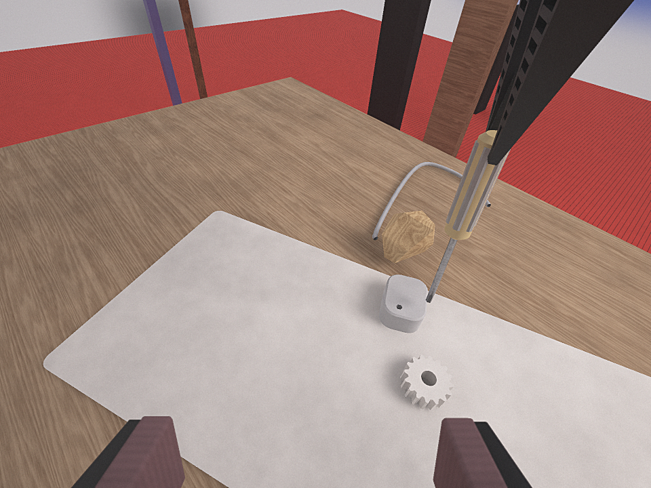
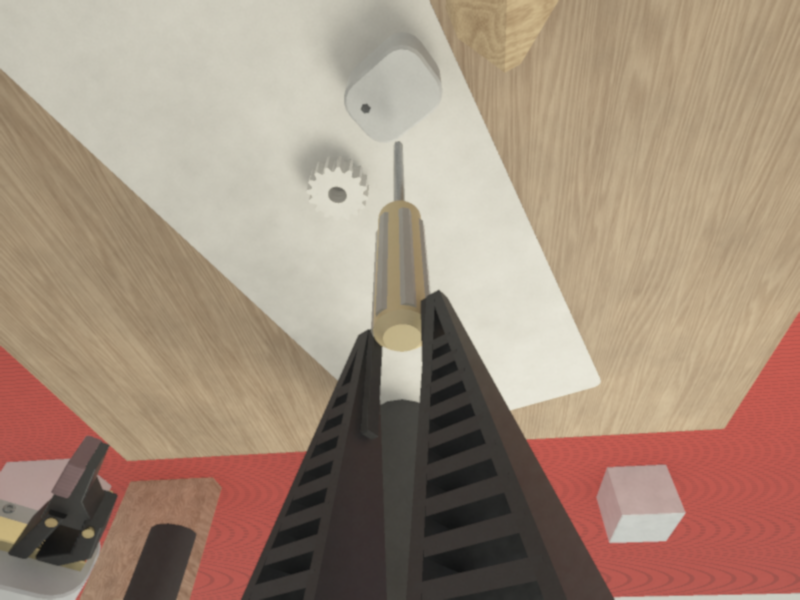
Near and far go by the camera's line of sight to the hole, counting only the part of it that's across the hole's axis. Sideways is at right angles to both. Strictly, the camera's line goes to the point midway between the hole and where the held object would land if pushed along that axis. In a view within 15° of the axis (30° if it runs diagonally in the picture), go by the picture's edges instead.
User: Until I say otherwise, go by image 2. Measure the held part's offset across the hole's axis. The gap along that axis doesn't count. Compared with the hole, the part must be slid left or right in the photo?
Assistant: Left
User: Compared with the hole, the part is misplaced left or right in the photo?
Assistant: Right
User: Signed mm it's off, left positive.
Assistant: -18.7 mm
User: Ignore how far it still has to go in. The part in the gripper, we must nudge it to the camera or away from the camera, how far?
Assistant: To the camera, 11.7 mm.
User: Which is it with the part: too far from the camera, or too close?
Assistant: Too far from the camera, 11.7 mm.
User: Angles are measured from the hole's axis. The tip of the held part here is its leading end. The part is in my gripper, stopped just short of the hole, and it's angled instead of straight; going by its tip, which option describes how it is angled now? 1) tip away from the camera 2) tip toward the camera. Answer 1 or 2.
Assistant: 1
